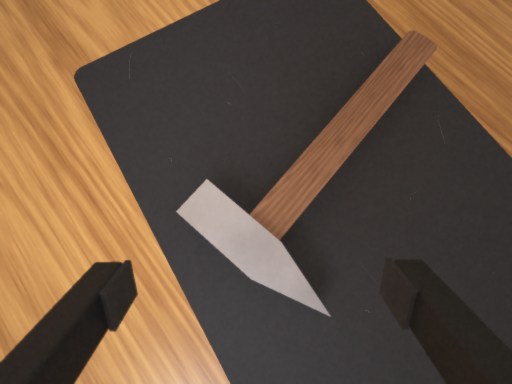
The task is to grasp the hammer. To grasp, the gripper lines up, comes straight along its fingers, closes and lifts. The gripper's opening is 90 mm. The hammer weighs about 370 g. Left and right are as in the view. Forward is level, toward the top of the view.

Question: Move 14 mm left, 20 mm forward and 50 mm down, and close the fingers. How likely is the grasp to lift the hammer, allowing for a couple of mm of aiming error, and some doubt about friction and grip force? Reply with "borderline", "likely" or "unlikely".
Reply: borderline

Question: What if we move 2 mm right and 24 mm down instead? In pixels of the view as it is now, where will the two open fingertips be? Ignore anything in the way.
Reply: (163, 273) and (362, 272)

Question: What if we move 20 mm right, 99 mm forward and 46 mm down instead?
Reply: (217, 106) and (361, 104)

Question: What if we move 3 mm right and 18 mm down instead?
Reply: (160, 274) and (369, 273)

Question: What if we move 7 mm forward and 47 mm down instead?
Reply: (174, 258) and (341, 256)

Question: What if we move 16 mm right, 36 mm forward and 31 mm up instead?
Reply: (157, 150) and (470, 147)

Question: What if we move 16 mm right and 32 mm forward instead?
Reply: (185, 192) and (413, 190)

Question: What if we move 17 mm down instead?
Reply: (152, 274) and (363, 273)
